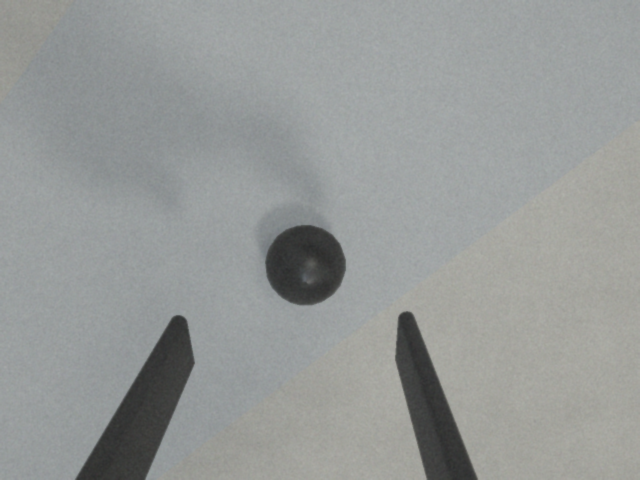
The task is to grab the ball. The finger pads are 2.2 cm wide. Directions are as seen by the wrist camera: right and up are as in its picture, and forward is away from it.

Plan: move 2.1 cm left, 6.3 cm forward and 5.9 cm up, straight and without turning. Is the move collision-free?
Yes

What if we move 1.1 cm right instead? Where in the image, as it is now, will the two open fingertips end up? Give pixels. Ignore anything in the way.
[225, 339] and [429, 336]

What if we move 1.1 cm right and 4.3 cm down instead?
[226, 467] and [429, 464]

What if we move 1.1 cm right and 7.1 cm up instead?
[225, 128] and [428, 124]

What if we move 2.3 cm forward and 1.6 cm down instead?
[211, 364] and [384, 362]
